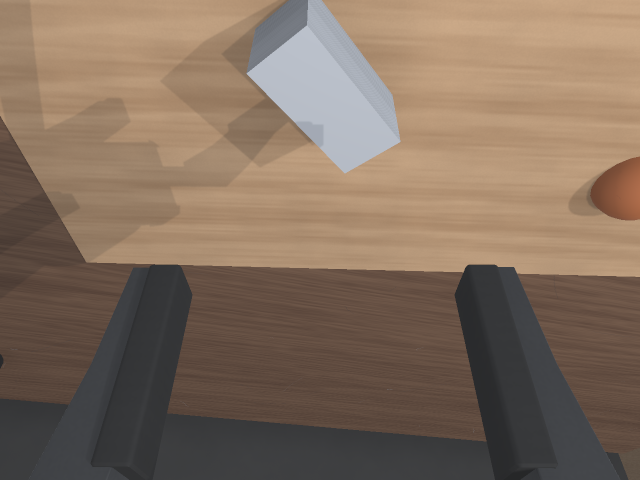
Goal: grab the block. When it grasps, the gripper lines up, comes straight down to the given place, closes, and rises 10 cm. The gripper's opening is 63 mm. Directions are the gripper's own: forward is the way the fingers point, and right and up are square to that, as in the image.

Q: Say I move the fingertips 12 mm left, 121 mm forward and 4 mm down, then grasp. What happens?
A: It's held firmly, and lifts cleanly.

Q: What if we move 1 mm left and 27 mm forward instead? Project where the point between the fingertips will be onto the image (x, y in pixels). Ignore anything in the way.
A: (318, 198)

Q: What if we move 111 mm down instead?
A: (323, 432)

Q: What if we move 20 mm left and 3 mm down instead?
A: (238, 287)

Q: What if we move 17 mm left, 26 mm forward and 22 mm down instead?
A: (269, 250)

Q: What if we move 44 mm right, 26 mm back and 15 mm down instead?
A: (521, 414)

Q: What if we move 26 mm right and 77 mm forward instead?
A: (399, 93)

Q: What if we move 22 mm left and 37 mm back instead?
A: (202, 447)
